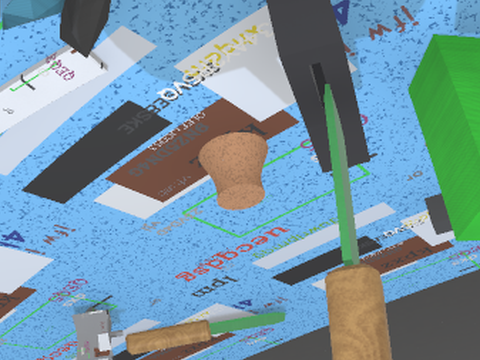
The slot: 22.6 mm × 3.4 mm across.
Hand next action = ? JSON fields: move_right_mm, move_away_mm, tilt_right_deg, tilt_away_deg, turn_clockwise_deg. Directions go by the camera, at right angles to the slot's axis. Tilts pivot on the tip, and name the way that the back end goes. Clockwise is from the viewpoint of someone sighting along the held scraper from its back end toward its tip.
{"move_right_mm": -2.0, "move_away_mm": -6.9, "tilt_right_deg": 6, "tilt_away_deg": 1, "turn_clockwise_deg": 1}
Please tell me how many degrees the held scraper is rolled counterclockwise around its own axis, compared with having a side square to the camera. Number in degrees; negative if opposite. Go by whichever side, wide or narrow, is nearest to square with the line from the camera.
6
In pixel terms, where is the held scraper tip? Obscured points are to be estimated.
[332, 100]
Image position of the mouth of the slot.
[321, 86]
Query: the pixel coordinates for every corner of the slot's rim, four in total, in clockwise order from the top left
[308, 65], [320, 62], [333, 105], [322, 108]
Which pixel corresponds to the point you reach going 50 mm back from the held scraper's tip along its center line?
[348, 237]
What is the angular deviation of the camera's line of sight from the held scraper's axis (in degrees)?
51°
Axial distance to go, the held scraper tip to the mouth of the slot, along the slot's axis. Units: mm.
1 mm
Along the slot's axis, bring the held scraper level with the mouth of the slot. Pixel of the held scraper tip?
[331, 97]
